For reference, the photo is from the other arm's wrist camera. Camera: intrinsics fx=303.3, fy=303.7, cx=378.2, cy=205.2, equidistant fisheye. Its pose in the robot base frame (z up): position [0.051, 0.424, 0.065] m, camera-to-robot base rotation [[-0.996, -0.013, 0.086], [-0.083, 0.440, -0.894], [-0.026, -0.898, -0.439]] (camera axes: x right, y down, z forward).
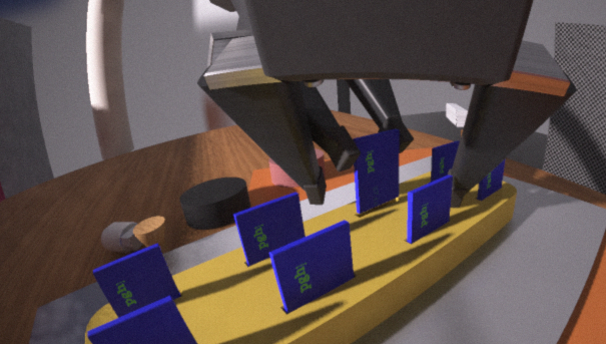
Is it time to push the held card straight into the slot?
Yes. It's lined up and straight, so push it straight in.
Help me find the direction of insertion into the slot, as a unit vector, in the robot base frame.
[0.00, 0.00, -1.00]
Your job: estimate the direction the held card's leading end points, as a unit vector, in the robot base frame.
[0.00, 0.00, -1.00]
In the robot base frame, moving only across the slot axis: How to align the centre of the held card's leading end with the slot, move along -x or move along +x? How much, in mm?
0.0 mm
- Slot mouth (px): (378, 206)
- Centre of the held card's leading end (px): (378, 204)
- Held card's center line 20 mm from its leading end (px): (377, 161)
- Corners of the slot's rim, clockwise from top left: (355, 214), (395, 197), (400, 199), (359, 216)
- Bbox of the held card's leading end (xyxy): [356, 195, 399, 214]
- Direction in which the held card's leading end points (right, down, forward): [0.03, 0.90, 0.44]
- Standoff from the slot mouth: 1.2 mm
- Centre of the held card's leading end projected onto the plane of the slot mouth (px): (379, 206)
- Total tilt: 0°
